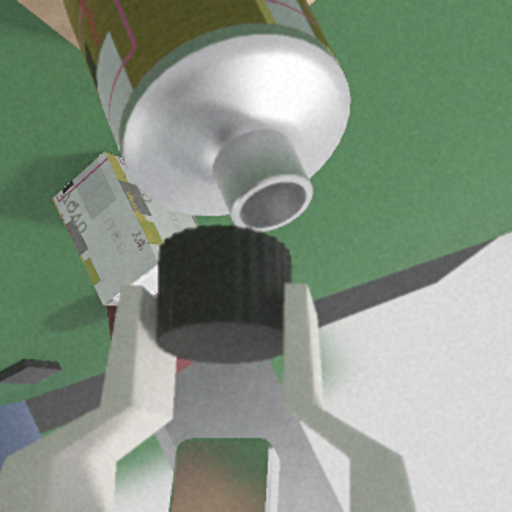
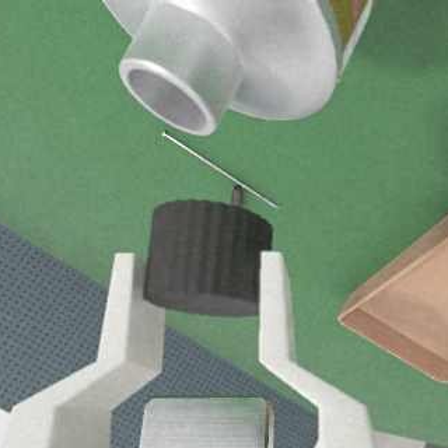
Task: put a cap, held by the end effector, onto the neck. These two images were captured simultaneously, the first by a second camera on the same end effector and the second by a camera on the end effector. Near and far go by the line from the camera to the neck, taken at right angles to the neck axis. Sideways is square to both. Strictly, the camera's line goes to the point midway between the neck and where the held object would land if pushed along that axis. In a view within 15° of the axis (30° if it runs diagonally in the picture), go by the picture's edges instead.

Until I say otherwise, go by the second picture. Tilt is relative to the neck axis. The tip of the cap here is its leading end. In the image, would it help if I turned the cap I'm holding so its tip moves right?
Yes

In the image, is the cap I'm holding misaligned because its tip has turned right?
No

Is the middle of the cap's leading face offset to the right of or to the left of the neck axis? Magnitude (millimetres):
19 mm right

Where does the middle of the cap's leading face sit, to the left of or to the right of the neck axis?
Right

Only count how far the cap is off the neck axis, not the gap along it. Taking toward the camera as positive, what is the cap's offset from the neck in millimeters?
-6 mm

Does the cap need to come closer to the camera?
Yes.
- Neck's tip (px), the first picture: [273, 206]
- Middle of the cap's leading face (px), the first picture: [226, 258]
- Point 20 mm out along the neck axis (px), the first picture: [304, 276]
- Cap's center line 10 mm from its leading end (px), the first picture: [227, 302]
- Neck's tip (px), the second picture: [168, 102]
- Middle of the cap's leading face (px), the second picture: [214, 224]
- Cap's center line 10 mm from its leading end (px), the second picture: [210, 266]
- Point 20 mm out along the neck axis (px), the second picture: [123, 185]
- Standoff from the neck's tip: 16 mm
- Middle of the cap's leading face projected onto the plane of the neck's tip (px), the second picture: [244, 163]
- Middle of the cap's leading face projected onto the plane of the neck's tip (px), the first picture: [200, 194]

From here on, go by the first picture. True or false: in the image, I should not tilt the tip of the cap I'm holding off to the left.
False
